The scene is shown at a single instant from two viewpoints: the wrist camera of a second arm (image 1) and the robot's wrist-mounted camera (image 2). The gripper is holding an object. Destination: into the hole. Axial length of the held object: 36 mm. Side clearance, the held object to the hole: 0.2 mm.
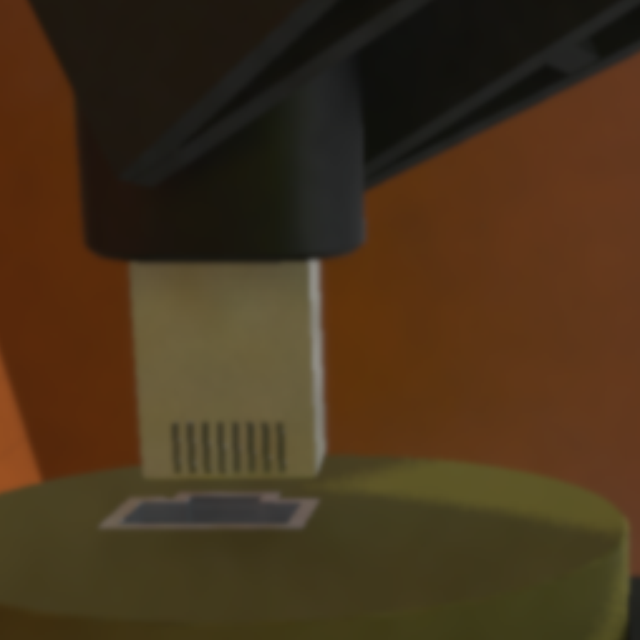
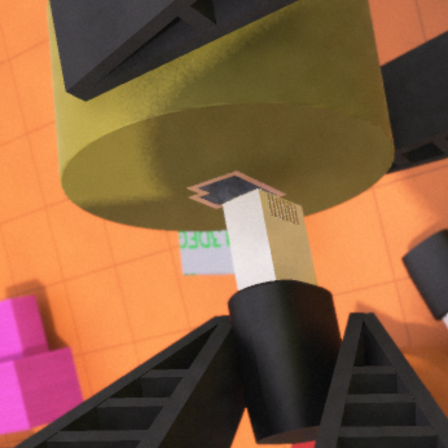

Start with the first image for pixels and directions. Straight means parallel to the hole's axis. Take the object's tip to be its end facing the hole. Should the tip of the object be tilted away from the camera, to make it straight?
No
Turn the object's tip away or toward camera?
toward
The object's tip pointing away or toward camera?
away
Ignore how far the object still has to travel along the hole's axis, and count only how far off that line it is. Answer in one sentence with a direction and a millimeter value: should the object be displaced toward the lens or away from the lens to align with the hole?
It should be displaced 6.4 mm away from the lens.
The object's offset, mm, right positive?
1.8 mm
